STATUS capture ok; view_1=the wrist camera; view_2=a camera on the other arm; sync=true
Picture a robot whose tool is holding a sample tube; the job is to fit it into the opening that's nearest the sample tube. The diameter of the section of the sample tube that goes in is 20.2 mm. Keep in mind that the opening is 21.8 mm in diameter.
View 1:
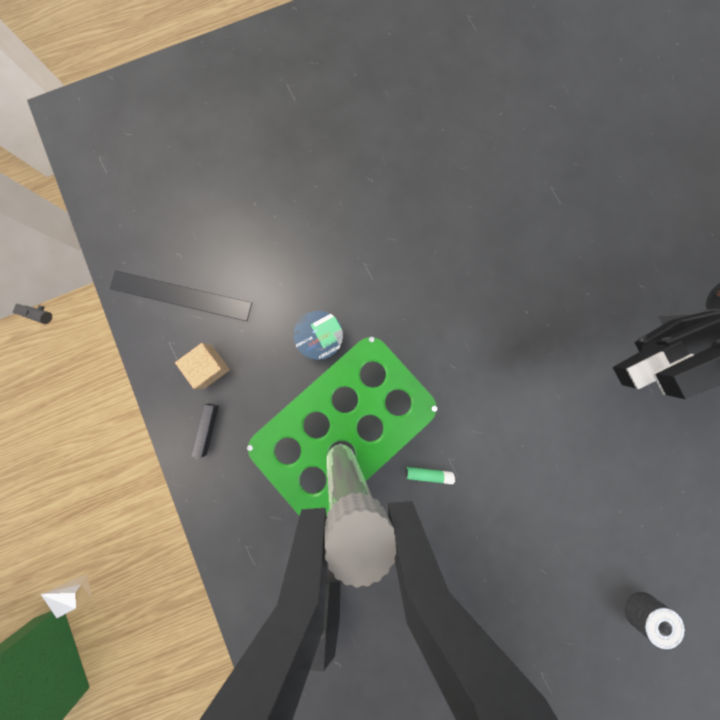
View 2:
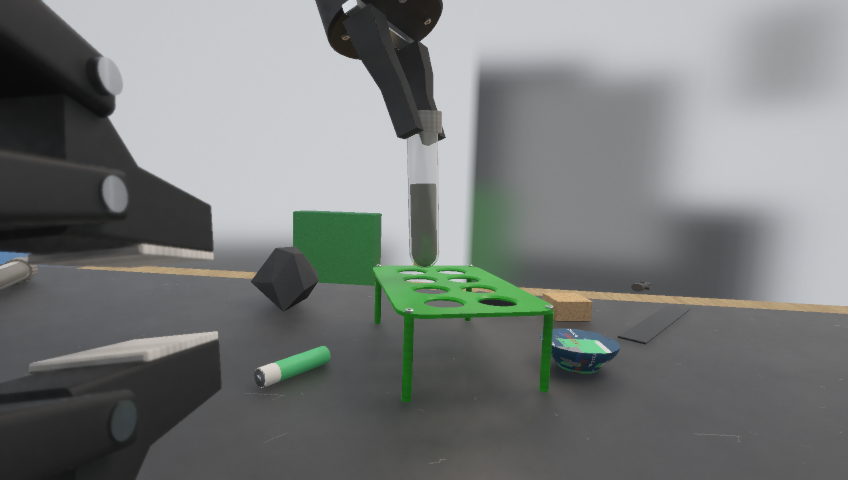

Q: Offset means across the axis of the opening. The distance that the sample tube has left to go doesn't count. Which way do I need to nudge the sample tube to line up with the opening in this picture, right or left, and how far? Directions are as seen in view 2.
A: Left, 2.5 mm
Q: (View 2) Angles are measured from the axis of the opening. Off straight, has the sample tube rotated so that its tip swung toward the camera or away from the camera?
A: Away from the camera
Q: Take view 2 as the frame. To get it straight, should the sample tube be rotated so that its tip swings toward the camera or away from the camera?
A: Toward the camera
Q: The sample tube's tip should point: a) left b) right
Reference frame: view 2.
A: a
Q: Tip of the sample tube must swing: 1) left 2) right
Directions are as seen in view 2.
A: 1
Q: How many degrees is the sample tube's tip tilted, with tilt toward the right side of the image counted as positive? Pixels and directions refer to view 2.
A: 3°
